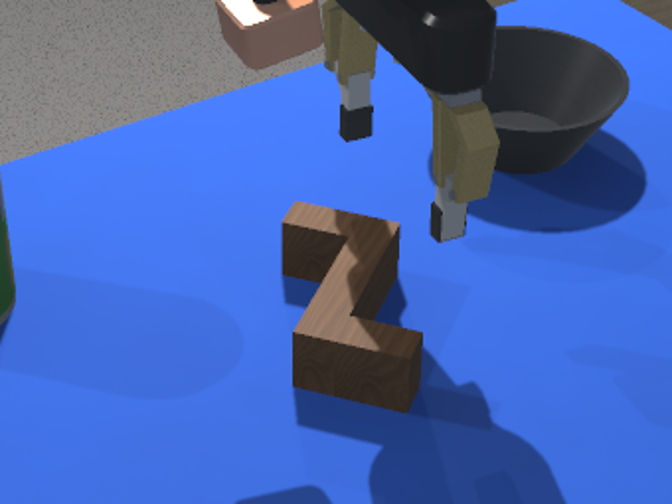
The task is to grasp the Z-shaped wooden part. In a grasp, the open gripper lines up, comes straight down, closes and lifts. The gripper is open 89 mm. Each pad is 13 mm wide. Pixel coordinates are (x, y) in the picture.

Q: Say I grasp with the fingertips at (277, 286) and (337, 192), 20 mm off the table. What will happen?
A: It's held firmly, and lifts cleanly.
